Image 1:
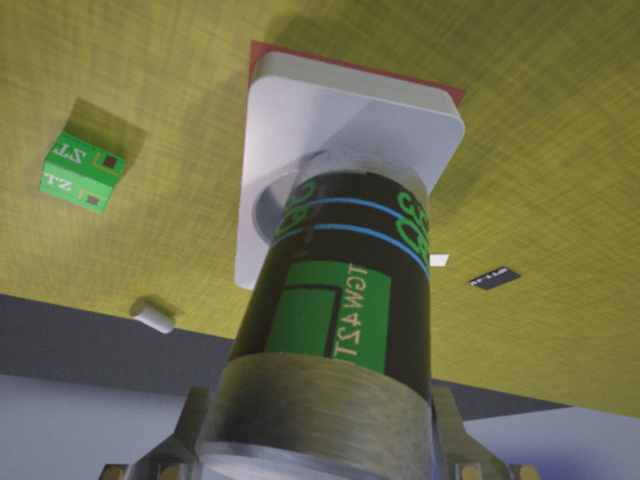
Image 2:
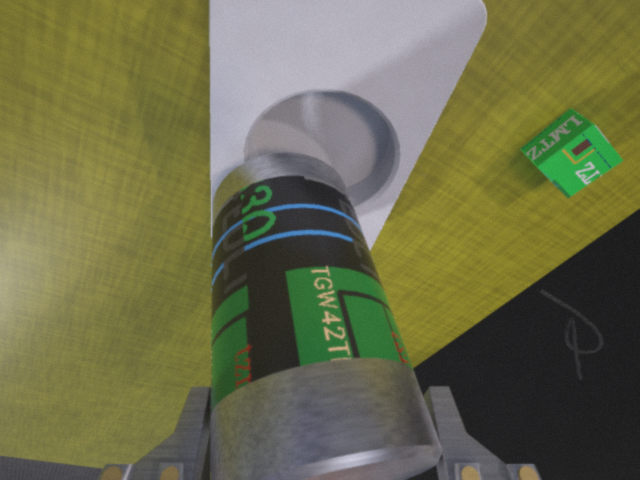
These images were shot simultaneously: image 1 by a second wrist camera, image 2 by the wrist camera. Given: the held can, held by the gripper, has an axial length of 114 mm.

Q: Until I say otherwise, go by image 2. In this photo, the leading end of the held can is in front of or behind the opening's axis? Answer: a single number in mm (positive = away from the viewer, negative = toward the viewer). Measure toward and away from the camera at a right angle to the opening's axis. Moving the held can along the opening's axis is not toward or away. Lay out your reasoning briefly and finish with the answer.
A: Image 2: leading end at [281, 206], opening at [321, 164]
Image 1: leading end at [358, 202], opening at [318, 221]
Let g be the gap along the axis, d the offset away from image 2's camera, and s the offset to the right in image 2
s ≈ -17.5 mm
In image 2 it looks 19.8 mm out along the axis: 0.6 g + 0.8 d + 0.07 s = 19.8
In image 1 it looks -8.8 mm out along the axis: 0.72 g - 0.7 d - 0.05 s = -8.8
Solving: g = 7.0 mm, d = 21.0 mm
Final answer: +21.0
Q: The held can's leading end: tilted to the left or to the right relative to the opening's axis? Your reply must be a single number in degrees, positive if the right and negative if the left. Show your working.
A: Leading end at [281, 206]
50 mm back along its center line: [297, 293]
If it were straight, that would be at [272, 295]
The difference has a component of 24.3 px to the right
At about 2.58 px/mm, that's 24.3 / 2.58 = 9.4 mm
Its tail end leans asin(9.4 / 50) = 11° that way, so its leading end points to the left
Final answer: -11
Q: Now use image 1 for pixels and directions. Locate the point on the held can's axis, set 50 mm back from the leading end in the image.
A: [343, 289]
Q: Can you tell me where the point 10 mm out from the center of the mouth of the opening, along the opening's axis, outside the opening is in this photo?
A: [318, 235]
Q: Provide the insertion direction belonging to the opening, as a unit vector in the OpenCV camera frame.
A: [0.00, -0.75, 0.66]
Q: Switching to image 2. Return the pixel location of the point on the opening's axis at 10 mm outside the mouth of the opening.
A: [322, 178]
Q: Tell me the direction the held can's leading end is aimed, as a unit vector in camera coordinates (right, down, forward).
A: [-0.19, -0.74, 0.65]
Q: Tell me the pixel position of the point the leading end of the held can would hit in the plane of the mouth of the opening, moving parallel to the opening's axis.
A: [282, 196]
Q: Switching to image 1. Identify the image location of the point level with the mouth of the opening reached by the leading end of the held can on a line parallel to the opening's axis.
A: [357, 192]
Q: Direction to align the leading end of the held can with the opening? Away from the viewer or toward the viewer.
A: away
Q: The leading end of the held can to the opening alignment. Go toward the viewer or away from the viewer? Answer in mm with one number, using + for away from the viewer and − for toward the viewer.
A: +18.3
